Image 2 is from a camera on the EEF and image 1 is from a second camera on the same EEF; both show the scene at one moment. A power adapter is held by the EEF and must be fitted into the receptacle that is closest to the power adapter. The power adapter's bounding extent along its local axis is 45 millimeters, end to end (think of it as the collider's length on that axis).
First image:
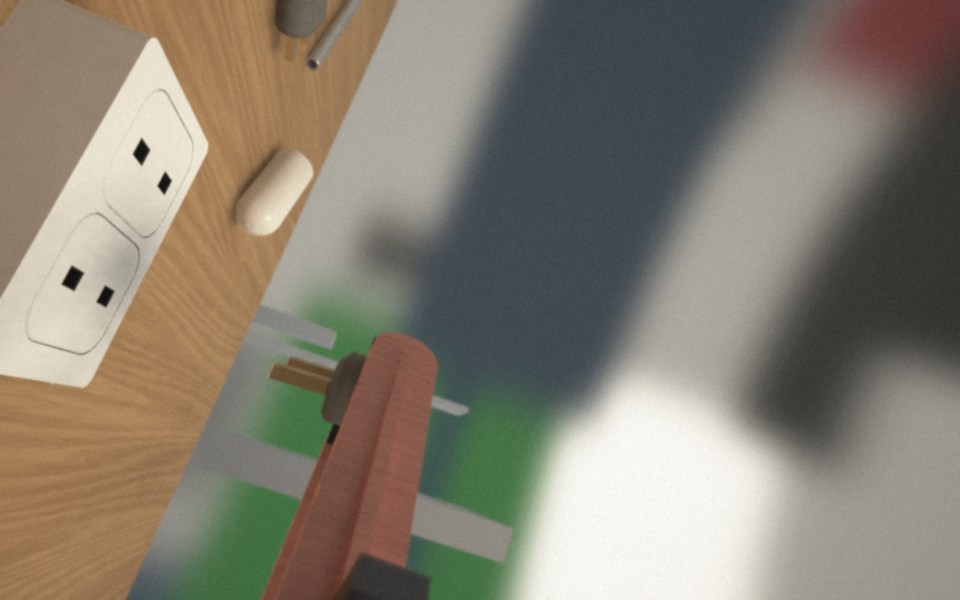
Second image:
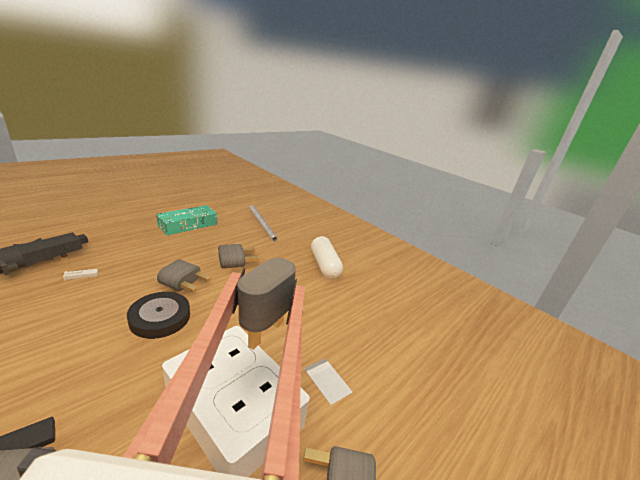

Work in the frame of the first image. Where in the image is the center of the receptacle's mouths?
[90, 288]
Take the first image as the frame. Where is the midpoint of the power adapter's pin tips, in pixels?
[280, 365]
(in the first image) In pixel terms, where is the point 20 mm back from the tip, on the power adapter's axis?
[344, 385]
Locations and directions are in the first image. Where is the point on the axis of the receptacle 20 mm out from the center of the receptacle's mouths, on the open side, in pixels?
[161, 312]
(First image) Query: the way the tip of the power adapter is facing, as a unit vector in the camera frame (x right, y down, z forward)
[-0.94, -0.32, -0.11]
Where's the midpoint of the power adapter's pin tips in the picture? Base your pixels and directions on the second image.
[266, 334]
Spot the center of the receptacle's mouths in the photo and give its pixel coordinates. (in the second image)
[252, 396]
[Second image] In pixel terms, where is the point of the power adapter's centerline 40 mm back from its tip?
[267, 280]
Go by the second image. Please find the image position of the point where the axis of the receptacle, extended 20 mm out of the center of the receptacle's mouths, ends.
[253, 376]
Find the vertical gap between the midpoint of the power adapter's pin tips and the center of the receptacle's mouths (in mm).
55.3 mm
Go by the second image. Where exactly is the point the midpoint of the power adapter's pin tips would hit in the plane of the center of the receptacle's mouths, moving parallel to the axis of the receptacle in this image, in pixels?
[262, 393]
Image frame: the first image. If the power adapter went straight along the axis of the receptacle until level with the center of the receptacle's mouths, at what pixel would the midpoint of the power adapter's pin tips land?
[94, 301]
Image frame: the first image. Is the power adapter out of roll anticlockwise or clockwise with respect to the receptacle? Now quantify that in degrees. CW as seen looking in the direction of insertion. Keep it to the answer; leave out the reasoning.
Anticlockwise, 12.5°
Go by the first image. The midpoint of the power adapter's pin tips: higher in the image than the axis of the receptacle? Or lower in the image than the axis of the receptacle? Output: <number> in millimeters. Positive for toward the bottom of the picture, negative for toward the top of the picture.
3.2
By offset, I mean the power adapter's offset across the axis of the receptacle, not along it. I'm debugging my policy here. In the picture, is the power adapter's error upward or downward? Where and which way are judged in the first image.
Downward
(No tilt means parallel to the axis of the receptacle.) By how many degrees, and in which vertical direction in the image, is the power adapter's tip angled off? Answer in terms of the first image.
1.8° down
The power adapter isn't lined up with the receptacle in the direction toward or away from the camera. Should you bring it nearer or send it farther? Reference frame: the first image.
Nearer
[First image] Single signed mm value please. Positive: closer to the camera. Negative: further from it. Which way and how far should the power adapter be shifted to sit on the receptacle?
5.7
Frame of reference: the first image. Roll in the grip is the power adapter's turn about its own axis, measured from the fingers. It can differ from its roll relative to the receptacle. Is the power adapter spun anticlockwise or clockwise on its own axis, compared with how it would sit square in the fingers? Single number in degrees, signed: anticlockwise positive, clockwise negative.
-29.4
